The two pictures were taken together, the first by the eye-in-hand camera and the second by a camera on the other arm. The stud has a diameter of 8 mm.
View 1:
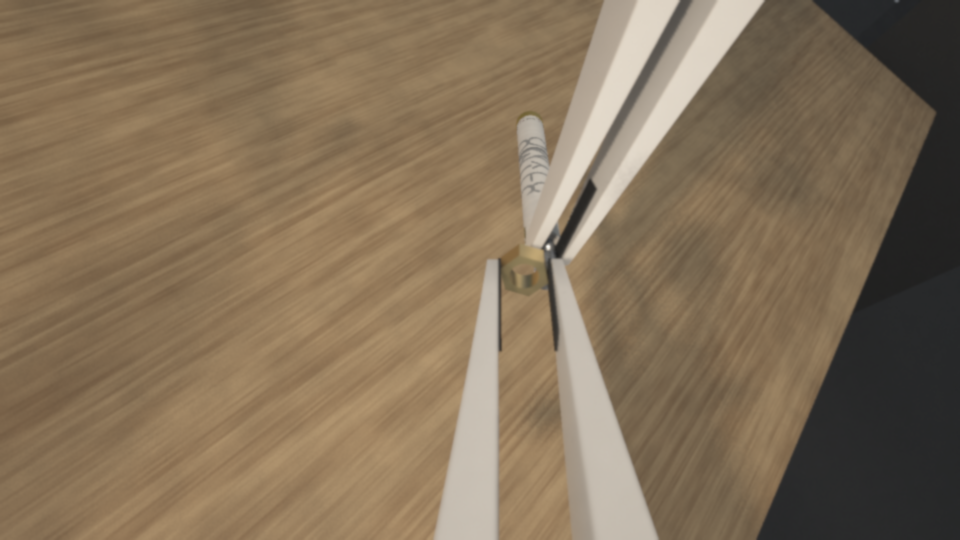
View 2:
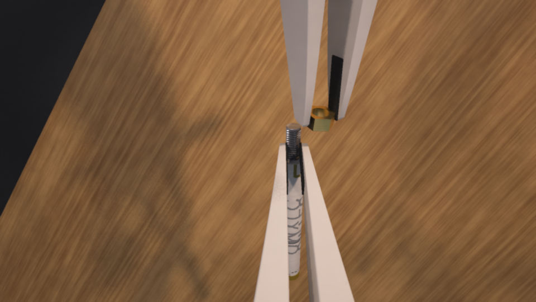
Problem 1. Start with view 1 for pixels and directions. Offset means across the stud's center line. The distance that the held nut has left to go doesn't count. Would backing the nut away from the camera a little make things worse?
No
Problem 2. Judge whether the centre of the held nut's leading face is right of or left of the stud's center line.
Left
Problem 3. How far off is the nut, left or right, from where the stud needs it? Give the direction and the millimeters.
6.5 mm left
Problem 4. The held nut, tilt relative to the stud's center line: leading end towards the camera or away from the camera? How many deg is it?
Away, 6°
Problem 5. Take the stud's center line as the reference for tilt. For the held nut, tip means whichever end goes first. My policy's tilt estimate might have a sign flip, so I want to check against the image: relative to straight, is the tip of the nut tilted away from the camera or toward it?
The tip is tilted away from the camera.
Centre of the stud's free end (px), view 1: (547, 281)
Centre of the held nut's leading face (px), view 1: (524, 263)
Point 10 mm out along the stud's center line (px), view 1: (549, 303)
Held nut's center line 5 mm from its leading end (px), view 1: (524, 272)
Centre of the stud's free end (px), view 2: (293, 126)
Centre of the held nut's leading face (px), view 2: (318, 124)
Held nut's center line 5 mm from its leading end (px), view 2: (319, 115)
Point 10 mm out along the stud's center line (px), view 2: (293, 107)
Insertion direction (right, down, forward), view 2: [0.02, 0.85, 0.52]
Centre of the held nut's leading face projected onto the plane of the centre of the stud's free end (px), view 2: (317, 132)
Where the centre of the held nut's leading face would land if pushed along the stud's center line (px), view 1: (523, 254)
